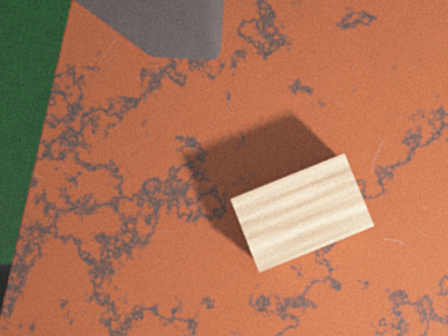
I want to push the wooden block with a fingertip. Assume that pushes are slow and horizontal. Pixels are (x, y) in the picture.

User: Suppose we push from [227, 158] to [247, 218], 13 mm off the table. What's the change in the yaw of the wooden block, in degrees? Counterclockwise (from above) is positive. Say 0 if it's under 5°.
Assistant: 21
